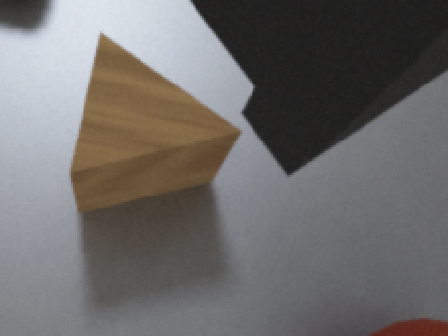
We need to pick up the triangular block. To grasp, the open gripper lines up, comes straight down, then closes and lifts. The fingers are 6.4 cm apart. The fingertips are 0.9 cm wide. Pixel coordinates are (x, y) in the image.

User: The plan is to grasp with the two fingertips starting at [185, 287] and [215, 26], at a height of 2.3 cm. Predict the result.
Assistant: It's held firmly, and lifts cleanly.
